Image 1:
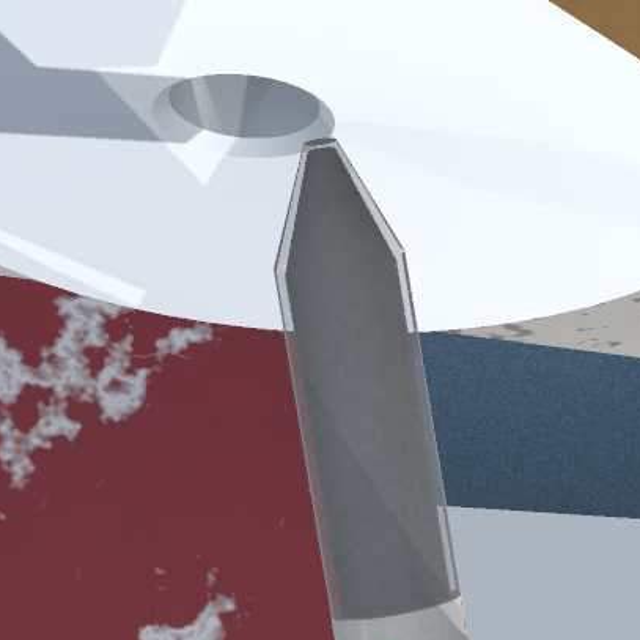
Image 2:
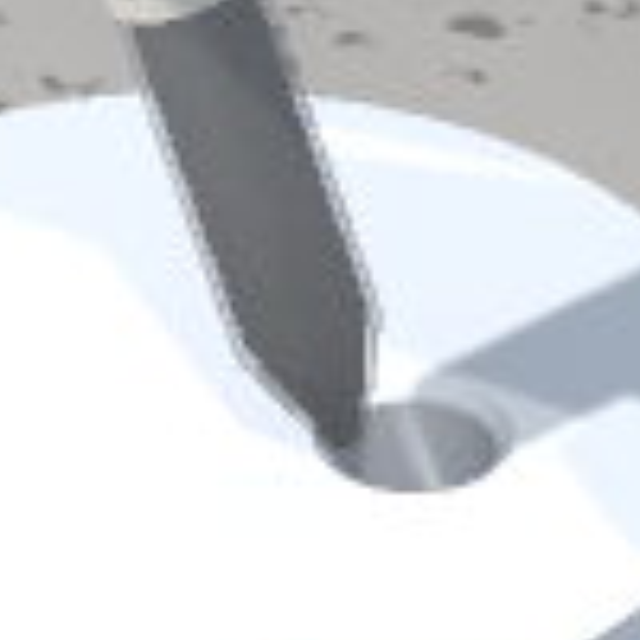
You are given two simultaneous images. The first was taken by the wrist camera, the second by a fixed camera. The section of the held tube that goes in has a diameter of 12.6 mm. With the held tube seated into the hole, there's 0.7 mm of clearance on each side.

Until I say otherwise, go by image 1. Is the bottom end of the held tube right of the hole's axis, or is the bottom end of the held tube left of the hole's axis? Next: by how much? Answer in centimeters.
Right, 0.71 cm
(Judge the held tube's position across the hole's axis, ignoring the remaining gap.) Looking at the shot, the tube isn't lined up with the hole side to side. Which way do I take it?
Left
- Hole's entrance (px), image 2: (413, 434)
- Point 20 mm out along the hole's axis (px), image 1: (238, 319)
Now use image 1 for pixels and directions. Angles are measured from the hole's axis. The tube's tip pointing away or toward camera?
toward
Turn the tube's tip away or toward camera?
away
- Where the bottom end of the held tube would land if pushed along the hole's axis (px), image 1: (320, 123)
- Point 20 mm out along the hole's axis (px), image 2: (416, 231)
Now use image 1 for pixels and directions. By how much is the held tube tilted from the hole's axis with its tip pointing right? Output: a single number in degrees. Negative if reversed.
-11
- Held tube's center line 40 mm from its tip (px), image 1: (388, 555)
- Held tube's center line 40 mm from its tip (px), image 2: (201, 33)
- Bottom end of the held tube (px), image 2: (348, 446)
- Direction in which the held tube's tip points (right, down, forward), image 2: [0.30, 0.89, 0.34]
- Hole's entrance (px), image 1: (244, 118)
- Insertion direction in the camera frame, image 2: [-0.01, 0.90, 0.43]
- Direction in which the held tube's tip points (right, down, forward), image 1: [-0.16, -0.99, -0.04]
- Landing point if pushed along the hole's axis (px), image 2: (348, 465)
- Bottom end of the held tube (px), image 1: (320, 141)
